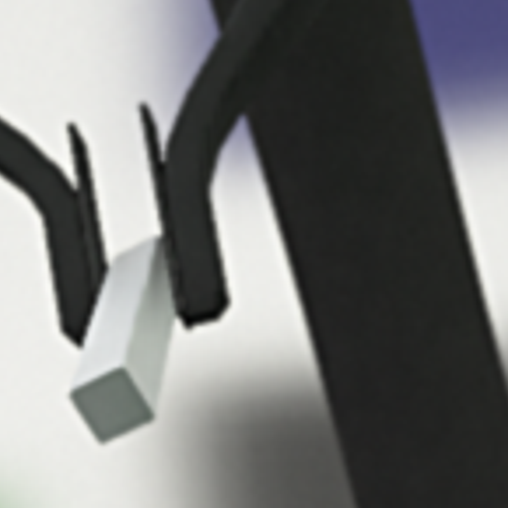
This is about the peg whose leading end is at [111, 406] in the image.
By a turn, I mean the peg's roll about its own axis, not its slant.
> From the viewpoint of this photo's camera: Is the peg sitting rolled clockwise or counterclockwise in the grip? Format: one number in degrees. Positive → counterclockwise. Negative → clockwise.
15
